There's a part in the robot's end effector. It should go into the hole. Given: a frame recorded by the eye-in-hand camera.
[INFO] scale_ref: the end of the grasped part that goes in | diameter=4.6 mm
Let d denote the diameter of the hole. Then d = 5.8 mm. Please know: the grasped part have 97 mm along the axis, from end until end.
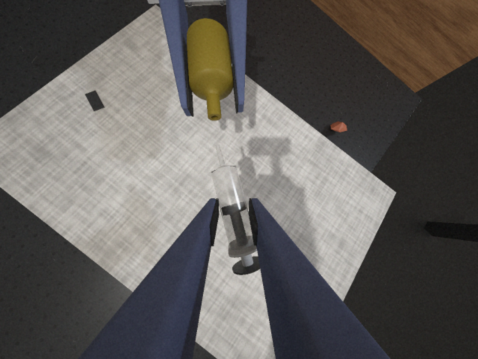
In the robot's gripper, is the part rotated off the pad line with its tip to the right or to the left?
Left

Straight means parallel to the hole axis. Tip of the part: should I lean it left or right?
Right.

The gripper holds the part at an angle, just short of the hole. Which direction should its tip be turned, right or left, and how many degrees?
Right, 9.4 degrees

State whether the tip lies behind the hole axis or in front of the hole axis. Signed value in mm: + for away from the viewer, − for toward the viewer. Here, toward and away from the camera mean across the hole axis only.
-1.2
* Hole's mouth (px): (214, 117)
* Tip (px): (217, 145)
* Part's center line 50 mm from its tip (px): (232, 205)
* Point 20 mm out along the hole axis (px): (216, 139)
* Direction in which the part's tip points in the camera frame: [-0.26, -0.96, 0.10]
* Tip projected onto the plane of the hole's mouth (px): (214, 116)
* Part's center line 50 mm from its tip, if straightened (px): (222, 207)
